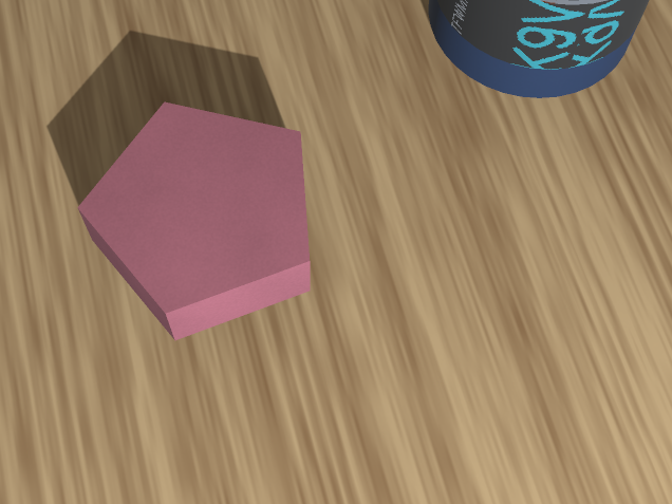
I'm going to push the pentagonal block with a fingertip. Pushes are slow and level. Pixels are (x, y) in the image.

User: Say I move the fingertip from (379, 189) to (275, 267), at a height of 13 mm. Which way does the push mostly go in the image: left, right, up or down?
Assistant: left

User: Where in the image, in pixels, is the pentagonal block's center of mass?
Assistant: (207, 217)

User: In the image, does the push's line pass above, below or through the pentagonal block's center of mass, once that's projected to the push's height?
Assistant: Below it

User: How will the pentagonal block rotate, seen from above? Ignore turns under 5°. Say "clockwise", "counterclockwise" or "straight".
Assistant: clockwise
